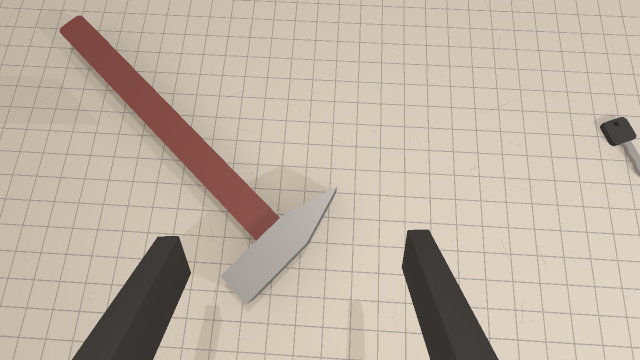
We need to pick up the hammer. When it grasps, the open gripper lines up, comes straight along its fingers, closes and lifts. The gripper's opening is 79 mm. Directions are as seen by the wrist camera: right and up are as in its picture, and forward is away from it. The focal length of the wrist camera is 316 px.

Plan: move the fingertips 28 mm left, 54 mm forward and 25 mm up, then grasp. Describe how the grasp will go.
The fingers miss it, and close on air.

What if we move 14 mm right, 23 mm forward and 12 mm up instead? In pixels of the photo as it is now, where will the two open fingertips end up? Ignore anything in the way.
(239, 215) and (422, 210)

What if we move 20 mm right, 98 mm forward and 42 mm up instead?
(277, 158) and (395, 155)

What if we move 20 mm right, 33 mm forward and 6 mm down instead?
(258, 251) and (428, 247)

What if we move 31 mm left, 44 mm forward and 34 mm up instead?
(161, 165) and (319, 161)
